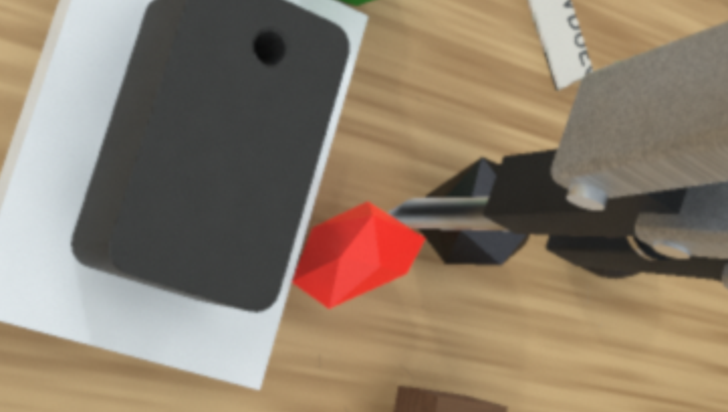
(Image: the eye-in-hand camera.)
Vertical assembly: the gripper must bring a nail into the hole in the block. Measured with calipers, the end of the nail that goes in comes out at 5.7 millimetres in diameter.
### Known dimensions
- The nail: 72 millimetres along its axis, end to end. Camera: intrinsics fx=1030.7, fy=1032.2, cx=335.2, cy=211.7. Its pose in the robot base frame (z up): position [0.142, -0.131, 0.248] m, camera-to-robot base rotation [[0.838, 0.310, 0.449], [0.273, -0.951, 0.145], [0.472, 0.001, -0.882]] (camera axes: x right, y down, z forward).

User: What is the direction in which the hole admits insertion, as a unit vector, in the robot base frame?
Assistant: [0.00, 0.00, -1.00]
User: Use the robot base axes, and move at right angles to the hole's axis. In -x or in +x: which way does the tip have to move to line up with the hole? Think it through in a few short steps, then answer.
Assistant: Move down in the image ≈ -37.3 mm, along [0.47, -0.88, 0.00]
Move away from the camera ≈ -7.9 mm, along [0.88, 0.47, 0.00]
x: -37.3 × 0.47 + -7.9 × 0.88 = -24.5 mm
Final answer: -x
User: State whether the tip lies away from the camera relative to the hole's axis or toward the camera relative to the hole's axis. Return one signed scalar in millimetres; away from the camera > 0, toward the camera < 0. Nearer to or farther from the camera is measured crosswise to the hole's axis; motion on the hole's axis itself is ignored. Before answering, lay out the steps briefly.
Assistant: Tip at [390, 212], hole at [271, 47]
Gap along the axis ≈ 25.8 mm
Pushed straight in, it lands at [330, 212]
Its miss has a component of 32.4 px away from the camera
Scale that way ≈ 4.1 px/mm
Offset = 32.4 / 4.1 = 7.9 mm
Final answer: 7.9
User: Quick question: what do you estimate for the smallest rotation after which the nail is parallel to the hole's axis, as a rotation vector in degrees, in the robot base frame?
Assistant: [0, 0, 0]
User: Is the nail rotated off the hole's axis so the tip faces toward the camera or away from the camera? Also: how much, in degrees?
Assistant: 0°
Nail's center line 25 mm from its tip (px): [463, 213]
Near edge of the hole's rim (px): [255, 49]
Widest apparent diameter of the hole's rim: 36 px
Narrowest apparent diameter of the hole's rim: 31 px
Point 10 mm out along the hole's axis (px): [291, 40]
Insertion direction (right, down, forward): [-0.47, 0.00, 0.88]
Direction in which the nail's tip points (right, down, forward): [-0.47, 0.00, 0.88]
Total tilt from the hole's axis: 0°
